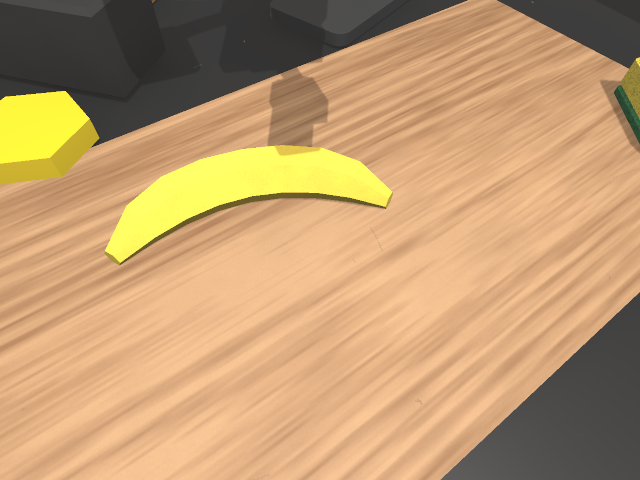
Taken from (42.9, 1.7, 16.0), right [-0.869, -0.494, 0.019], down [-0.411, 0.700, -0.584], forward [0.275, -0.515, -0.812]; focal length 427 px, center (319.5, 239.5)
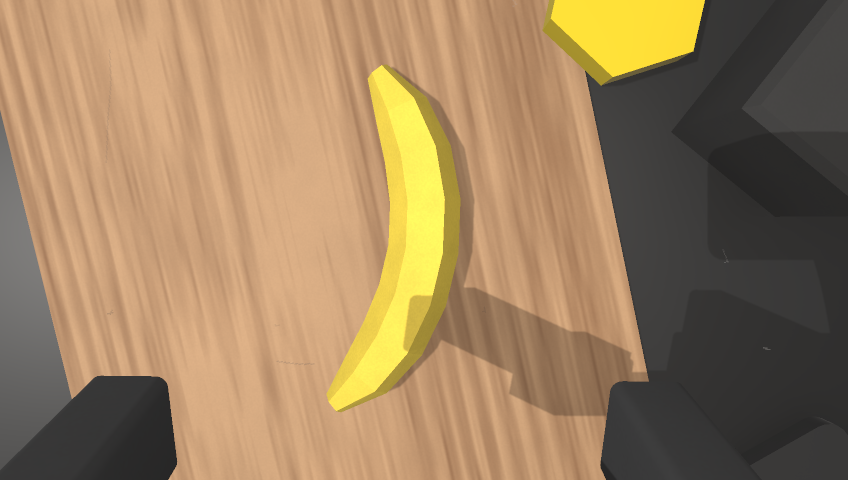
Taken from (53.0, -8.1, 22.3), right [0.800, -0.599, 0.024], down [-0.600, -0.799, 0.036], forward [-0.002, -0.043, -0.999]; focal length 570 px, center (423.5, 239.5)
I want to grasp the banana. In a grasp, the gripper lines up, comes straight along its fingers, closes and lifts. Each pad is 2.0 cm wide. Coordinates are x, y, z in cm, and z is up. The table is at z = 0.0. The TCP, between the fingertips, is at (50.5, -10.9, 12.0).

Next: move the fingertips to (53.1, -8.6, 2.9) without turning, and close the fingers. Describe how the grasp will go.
The fingers miss it, and close on air.
